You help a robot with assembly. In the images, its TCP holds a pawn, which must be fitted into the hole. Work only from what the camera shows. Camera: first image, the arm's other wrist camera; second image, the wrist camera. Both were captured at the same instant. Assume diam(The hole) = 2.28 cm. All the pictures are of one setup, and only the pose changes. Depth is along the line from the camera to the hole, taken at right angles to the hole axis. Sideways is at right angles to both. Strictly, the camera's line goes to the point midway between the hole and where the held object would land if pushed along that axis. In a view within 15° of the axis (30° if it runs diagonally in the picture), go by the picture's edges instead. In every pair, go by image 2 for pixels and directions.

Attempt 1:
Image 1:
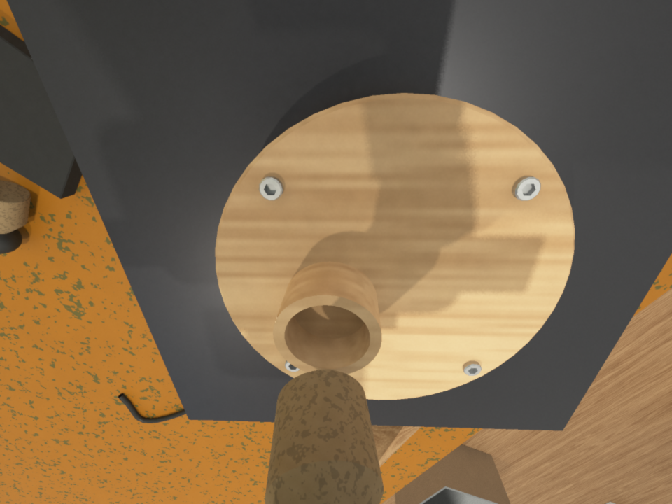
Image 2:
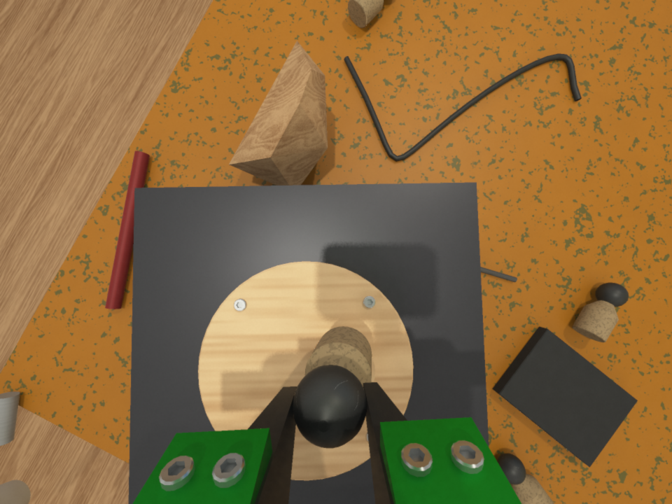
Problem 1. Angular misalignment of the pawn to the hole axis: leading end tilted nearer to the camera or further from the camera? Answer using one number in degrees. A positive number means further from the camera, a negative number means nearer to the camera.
-4
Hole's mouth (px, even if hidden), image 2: [342, 371]
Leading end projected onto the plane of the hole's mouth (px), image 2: [343, 346]

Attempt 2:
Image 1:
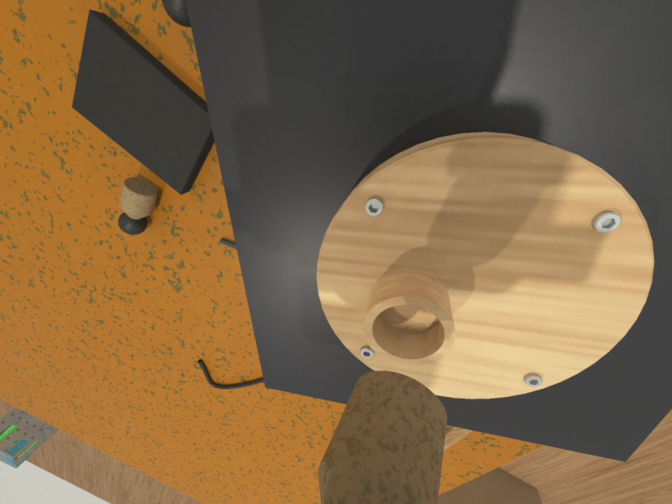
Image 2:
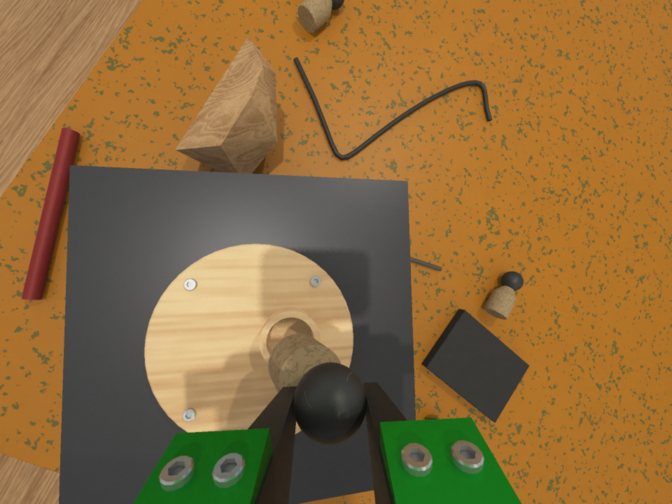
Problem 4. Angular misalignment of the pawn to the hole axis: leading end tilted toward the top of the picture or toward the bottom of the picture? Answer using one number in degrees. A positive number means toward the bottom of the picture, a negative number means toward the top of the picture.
0
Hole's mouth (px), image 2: [290, 341]
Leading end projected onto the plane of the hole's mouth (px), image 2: [293, 345]

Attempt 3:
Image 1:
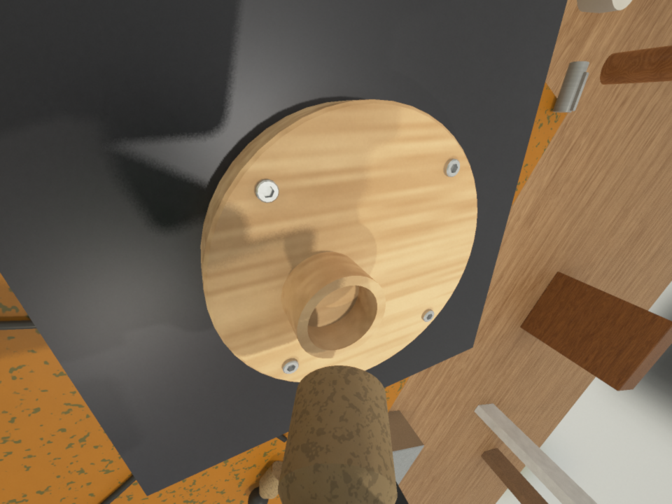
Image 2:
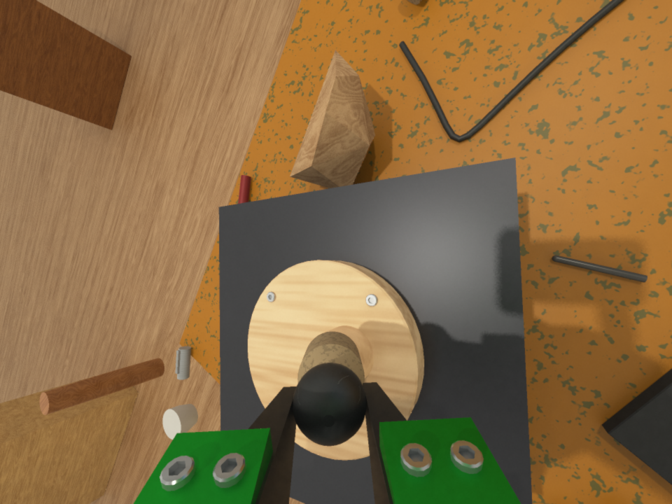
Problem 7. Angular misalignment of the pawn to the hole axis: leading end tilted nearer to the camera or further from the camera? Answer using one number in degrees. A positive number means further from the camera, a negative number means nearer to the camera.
24
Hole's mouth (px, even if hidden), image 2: [332, 363]
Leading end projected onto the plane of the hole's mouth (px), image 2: [349, 348]

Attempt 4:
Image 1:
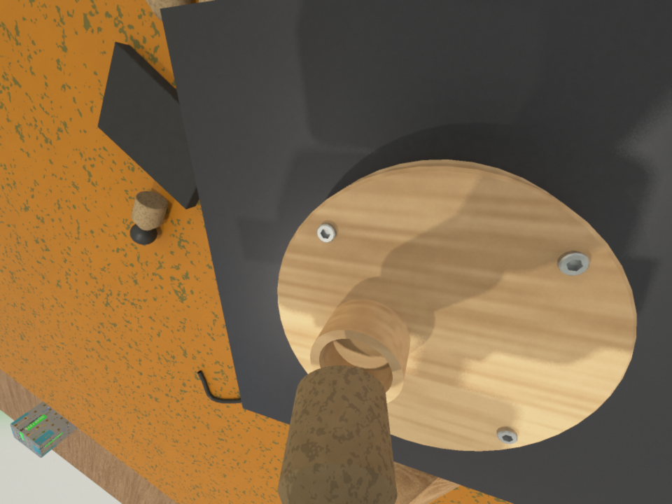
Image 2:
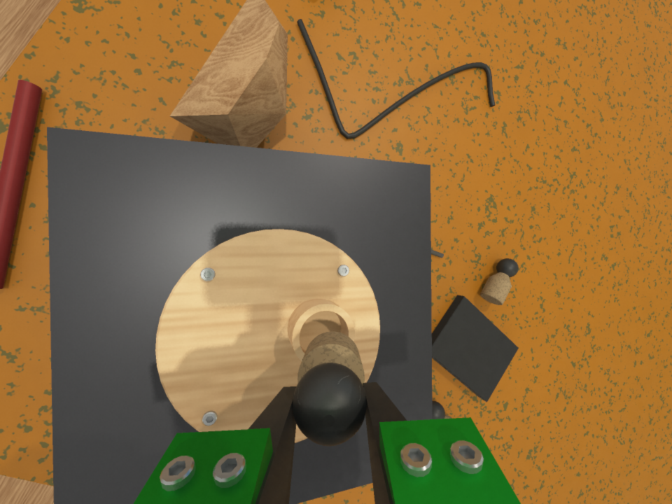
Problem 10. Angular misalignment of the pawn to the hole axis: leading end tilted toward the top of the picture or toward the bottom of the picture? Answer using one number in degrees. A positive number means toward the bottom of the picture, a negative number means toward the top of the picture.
3
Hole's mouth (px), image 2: [324, 336]
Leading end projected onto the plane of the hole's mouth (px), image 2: [323, 348]

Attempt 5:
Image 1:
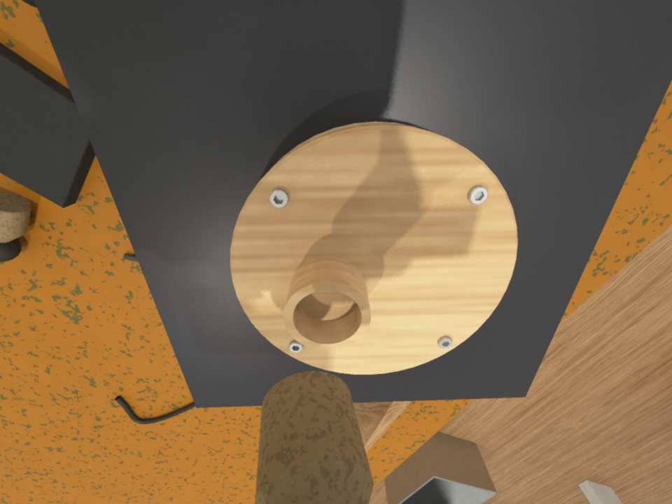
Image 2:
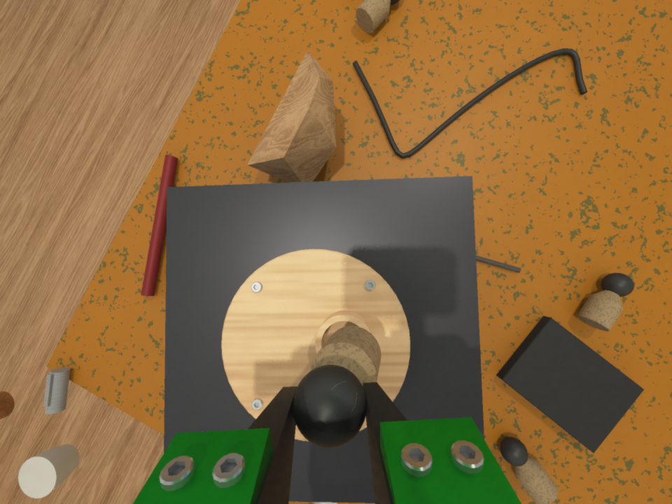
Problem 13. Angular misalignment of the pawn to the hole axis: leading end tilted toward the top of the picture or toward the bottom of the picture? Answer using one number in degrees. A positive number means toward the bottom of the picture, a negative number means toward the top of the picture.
-5
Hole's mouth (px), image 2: [344, 344]
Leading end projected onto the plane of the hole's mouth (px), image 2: [353, 337]
